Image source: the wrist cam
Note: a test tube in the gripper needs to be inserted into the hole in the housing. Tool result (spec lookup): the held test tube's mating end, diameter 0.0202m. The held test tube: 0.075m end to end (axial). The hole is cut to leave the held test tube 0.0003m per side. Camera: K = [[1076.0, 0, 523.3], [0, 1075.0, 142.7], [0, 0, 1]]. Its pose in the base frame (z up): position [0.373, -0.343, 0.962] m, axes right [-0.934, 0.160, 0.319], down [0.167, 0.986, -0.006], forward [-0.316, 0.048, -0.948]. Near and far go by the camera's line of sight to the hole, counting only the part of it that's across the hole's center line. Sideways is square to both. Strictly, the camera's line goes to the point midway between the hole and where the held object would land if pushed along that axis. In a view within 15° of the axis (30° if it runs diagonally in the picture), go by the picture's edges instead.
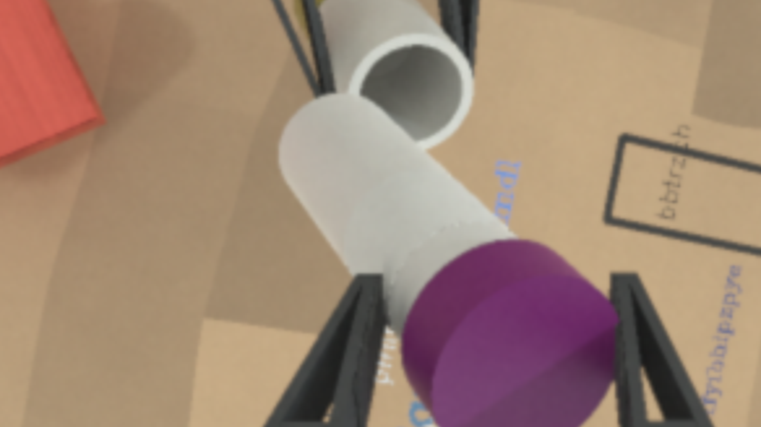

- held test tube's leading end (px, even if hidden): [335, 147]
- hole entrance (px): [411, 94]
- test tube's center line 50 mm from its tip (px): [446, 274]
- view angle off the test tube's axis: 26.7 degrees
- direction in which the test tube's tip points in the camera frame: [-0.44, -0.34, 0.83]
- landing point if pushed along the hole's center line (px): [313, 102]
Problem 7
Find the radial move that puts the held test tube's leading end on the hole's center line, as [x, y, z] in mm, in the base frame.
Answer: [-18.9, 1.4, -0.8]
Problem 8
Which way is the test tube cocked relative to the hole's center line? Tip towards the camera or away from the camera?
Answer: away
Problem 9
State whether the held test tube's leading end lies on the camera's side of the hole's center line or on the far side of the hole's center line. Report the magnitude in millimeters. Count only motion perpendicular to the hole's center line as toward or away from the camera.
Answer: camera's side, 9.0 mm
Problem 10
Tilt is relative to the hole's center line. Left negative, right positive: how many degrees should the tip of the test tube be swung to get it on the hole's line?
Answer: 6.9°
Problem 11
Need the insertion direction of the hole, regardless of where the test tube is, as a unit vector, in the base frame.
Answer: [0.00, -0.45, -0.89]
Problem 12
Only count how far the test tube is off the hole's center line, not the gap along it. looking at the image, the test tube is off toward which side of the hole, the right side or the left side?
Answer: the left side
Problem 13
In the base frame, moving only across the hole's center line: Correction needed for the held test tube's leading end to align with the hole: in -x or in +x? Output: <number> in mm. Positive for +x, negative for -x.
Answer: -18.9
